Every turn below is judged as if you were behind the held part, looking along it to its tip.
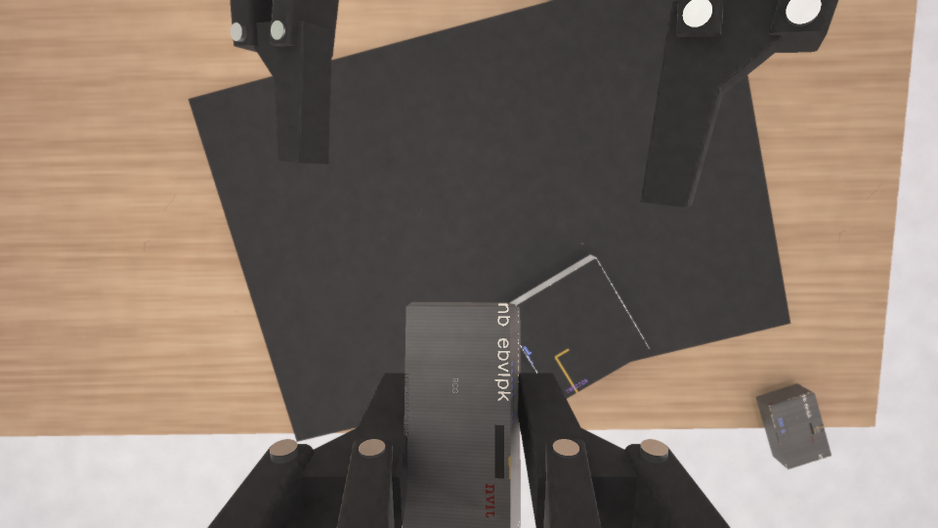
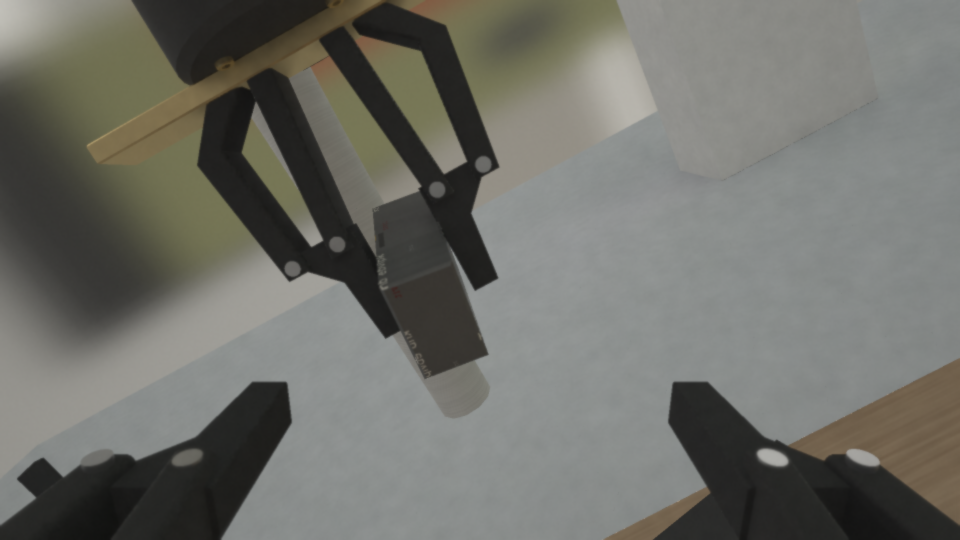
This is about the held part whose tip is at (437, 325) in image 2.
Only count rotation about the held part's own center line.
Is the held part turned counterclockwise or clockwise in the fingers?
counterclockwise
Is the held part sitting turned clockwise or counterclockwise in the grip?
counterclockwise
